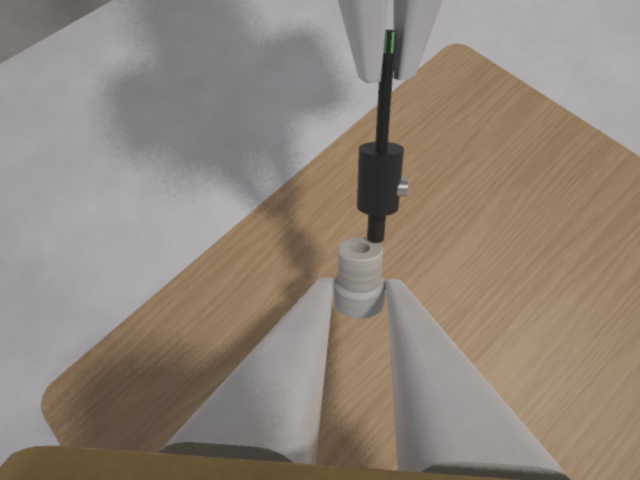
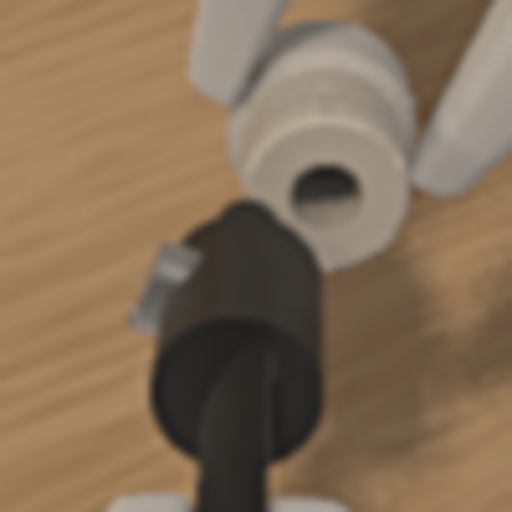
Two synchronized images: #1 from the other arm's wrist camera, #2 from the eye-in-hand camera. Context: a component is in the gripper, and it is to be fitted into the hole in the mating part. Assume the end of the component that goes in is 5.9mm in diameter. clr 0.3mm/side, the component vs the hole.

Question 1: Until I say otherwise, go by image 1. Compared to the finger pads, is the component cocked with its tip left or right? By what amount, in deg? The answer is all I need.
1° left
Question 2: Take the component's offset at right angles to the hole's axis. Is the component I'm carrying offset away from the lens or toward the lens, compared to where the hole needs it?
It's offset away from the lens.
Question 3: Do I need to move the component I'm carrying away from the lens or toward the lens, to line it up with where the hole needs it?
I need to move it toward the lens.
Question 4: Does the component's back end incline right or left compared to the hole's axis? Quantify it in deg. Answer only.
1° right
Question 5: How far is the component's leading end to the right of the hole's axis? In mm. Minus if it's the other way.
+5
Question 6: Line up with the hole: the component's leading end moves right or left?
left
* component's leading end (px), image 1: (375, 238)
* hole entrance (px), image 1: (360, 247)
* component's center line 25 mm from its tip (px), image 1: (380, 168)
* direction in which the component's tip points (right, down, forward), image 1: [0.01, 0.86, 0.50]
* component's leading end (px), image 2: (247, 227)
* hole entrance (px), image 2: (326, 196)
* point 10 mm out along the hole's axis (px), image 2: (329, 243)
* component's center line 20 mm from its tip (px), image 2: (240, 328)
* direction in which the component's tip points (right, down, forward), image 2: [0.11, -0.42, 0.90]
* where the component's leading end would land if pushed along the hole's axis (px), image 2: (247, 226)
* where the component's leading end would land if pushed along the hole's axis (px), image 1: (375, 239)
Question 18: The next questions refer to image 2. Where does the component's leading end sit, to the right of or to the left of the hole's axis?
left
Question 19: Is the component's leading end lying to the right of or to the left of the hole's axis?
left
